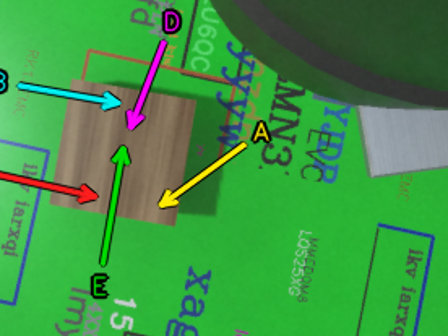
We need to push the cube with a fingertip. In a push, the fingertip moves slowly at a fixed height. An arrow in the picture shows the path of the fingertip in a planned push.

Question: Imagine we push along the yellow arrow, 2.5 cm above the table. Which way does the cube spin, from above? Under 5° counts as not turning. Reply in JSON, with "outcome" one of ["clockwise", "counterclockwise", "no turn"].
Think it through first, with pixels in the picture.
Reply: The push goes from (244, 144) to (161, 204).
In the picture, it goes mostly left.
The center of mass is at (122, 150).
The push's line passes below the center of mass.
Pushing left, below the center of mass, turns it clockwise.
Answer: {"outcome": "clockwise"}
